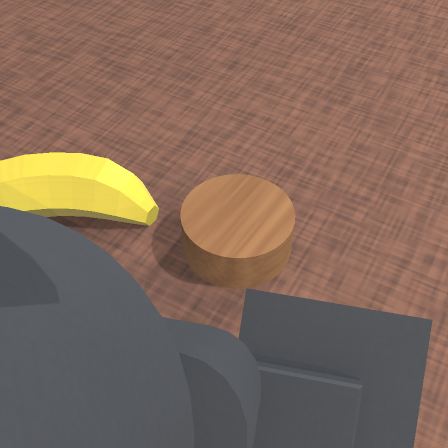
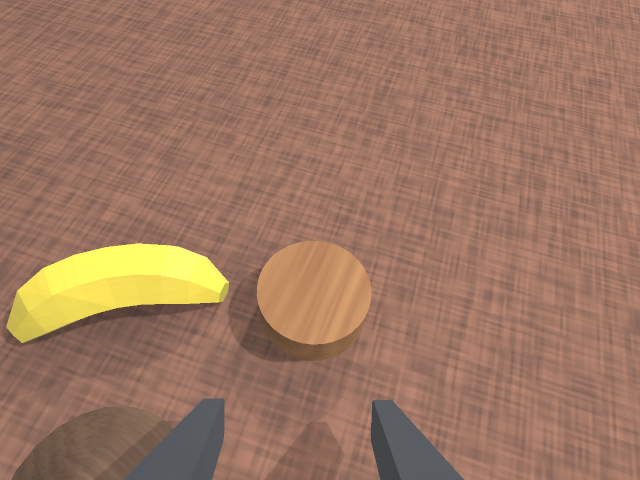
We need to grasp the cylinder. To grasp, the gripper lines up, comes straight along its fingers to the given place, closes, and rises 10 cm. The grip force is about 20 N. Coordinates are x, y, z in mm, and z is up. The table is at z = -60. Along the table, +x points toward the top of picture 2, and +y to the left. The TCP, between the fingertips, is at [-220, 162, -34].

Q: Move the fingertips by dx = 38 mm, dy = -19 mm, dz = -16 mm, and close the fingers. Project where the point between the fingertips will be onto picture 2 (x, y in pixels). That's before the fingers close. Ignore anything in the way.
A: [343, 335]

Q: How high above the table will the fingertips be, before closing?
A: 10 mm

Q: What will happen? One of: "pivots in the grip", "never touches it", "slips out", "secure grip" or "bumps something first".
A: bumps something first

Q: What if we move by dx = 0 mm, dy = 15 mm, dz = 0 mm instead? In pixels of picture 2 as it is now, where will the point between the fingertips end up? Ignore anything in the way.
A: [256, 417]
